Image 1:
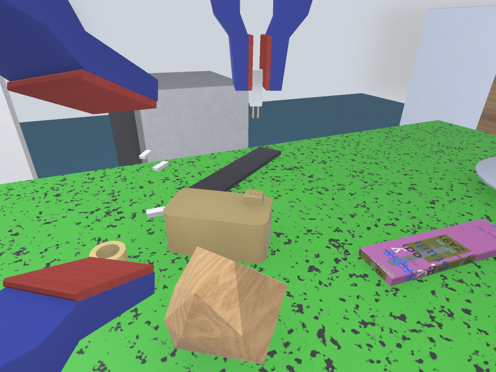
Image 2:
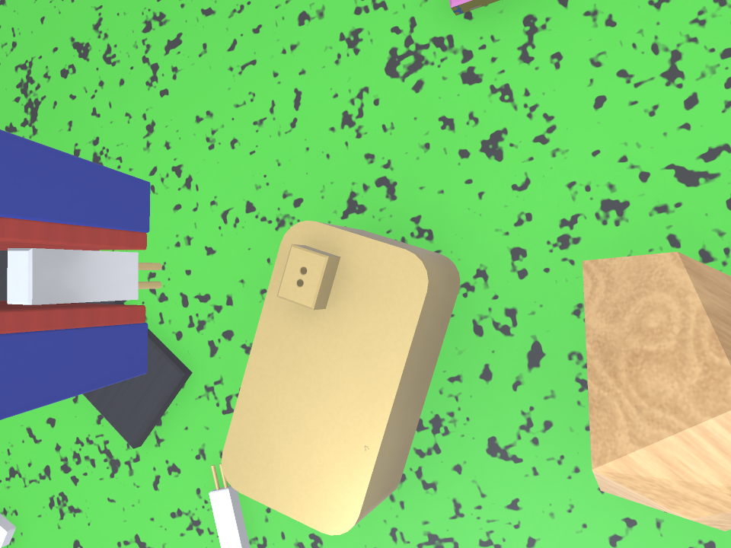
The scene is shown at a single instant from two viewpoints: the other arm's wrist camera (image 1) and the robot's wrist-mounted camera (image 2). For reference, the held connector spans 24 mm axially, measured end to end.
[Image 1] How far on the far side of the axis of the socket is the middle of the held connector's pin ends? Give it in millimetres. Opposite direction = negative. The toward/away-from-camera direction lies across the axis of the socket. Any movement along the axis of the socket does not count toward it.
0.0
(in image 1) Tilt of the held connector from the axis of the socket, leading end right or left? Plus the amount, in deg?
1° right
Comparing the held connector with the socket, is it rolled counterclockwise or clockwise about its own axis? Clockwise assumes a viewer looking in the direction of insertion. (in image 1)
counterclockwise
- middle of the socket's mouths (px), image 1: (253, 193)
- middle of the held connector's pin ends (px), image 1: (255, 117)
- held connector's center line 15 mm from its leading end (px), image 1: (255, 88)
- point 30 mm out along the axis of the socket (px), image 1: (255, 144)
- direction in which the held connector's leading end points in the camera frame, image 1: [0.00, 0.89, 0.45]
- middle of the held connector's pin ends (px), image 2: (159, 275)
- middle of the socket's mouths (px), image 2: (301, 276)
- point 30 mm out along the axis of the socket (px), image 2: (217, 276)
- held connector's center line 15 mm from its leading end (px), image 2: (78, 276)
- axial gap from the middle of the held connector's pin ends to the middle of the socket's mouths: 44.5 mm
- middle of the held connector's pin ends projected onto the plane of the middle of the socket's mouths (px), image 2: (301, 276)
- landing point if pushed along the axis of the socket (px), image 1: (253, 193)
